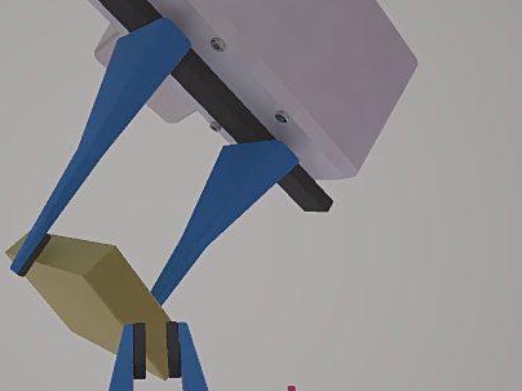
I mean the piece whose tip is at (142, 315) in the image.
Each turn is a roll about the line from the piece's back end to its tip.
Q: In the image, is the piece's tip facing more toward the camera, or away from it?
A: toward

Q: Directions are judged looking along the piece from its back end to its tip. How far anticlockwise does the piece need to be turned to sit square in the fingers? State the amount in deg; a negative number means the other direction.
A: -15
